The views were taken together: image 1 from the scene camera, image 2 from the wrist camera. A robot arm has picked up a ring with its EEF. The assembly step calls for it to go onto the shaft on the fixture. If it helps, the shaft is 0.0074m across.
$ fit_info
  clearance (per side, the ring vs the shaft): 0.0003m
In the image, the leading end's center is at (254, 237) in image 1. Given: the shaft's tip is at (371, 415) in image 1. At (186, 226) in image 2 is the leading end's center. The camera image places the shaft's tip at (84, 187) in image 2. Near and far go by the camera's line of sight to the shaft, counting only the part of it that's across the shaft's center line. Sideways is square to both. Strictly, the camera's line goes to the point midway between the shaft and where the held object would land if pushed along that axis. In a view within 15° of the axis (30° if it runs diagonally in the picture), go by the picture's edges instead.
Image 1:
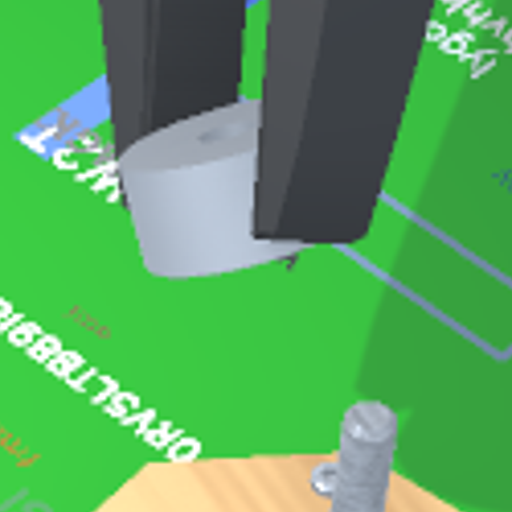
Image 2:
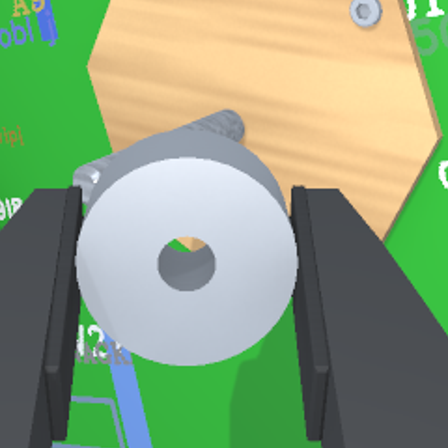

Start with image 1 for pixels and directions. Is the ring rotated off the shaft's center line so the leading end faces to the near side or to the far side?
near side

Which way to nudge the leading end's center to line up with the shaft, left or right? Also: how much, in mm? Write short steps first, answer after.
Leading end at (254, 237), shaft at (371, 415)
Gap along the axis ≈ 9.9 mm
Pushed straight on, it lands at (248, 290)
Its miss has a component of 138.2 px left
Scale that way ≈ 7.32 px/mm
Offset = 138.2 / 7.32 = 18.9 mm
Answer: right, 18.9 mm

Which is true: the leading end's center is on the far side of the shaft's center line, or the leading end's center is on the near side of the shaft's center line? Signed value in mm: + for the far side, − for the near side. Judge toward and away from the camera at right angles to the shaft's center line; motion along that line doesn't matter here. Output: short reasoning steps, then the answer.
Image 1: leading end at (254, 237), shaft at (371, 415)
Image 2: leading end at (186, 226), shaft at (84, 187)
Let g be the gap along the axis, d the offset away from image 1's camera, and s the offset to the right in image 1
s ≈ -18.9 mm
In image 1 it looks 21.5 mm out along the axis: 0.71 g + 0.71 d + 0.02 s = 21.5
In image 2 it looks -11.9 mm out along the axis: 0.69 g - 0.29 d + 0.66 s = -11.9
Solving: g = 9.7 mm, d = 21.1 mm
Answer: 21.1

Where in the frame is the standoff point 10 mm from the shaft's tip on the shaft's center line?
(379, 362)

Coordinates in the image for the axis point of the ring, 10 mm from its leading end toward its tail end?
(236, 166)

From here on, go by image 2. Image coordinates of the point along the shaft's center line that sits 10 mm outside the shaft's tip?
(46, 204)

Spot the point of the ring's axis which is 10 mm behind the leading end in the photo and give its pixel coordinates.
(186, 251)

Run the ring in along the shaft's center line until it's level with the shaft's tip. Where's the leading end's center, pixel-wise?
(221, 208)

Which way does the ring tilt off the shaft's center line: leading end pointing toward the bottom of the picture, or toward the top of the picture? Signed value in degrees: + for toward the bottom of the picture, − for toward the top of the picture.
-16
